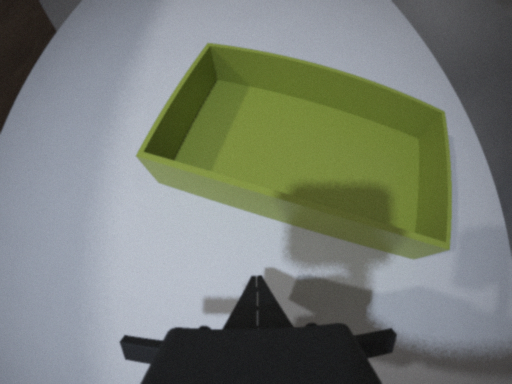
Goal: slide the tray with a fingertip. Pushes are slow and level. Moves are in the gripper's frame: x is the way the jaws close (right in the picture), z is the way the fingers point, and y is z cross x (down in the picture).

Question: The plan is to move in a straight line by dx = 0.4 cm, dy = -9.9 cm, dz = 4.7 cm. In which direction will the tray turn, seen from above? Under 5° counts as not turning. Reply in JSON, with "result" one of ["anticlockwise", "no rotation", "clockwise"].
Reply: {"result": "clockwise"}

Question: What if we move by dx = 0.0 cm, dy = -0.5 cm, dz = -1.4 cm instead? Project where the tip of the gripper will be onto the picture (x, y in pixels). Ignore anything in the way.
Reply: [257, 292]

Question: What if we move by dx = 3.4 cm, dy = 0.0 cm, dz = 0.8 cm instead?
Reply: [314, 280]
